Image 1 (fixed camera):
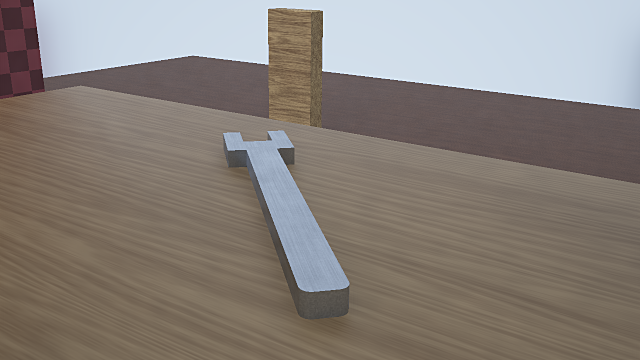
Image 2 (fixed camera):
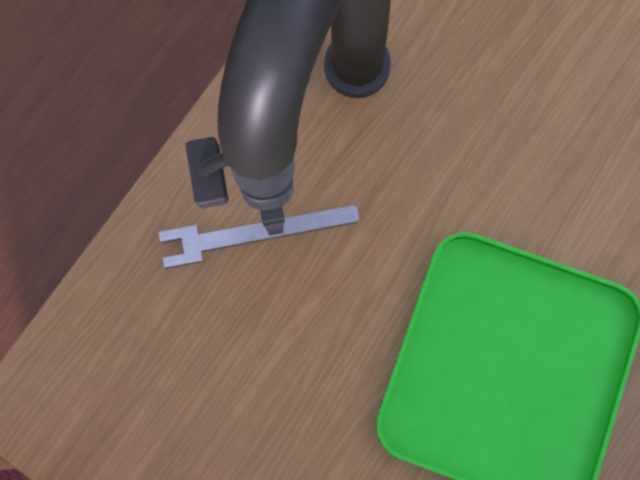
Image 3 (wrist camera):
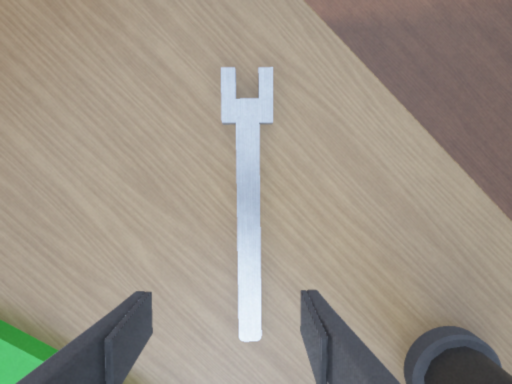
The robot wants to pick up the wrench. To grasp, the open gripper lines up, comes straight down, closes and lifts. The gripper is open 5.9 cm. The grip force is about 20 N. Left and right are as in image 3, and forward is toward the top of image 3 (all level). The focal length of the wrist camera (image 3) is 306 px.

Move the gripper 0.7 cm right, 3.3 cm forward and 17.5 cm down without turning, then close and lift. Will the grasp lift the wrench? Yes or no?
Yes

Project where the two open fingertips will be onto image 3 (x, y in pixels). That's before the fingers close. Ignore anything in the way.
(217, 195) and (279, 194)

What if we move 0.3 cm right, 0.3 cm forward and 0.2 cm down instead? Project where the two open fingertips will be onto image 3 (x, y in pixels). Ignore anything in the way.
(162, 303) and (306, 302)

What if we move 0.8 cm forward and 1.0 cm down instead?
(160, 282) and (296, 281)
